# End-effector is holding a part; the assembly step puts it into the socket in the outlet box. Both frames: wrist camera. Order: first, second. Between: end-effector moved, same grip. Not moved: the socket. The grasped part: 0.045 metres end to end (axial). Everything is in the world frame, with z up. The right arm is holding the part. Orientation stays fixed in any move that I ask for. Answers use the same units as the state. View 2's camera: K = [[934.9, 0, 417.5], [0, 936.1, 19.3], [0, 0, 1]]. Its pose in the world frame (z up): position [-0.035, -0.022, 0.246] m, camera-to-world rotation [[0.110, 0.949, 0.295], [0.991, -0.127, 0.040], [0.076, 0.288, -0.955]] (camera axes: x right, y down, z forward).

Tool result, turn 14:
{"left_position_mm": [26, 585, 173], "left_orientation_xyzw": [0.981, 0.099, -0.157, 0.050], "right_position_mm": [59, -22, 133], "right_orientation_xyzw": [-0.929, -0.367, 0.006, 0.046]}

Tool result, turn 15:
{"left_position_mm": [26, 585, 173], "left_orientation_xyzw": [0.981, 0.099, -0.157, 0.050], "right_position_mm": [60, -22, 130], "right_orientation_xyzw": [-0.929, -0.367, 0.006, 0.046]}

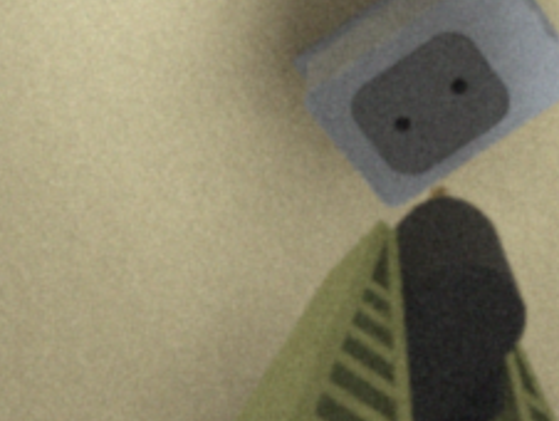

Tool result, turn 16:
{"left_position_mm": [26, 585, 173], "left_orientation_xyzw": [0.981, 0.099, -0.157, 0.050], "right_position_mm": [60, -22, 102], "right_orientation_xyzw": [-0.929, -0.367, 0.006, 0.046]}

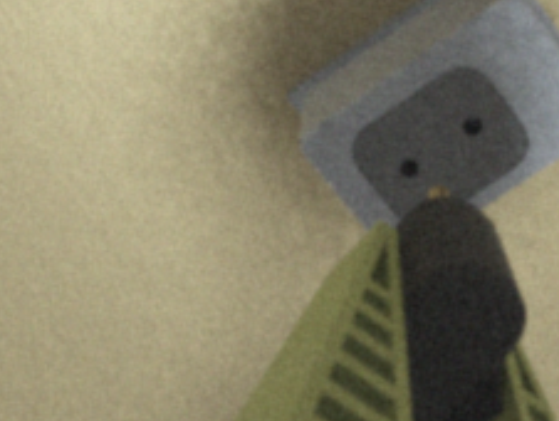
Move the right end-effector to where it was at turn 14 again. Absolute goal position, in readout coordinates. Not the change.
[59, -22, 133]
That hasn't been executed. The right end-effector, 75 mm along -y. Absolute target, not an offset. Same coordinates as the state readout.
[60, -97, 102]
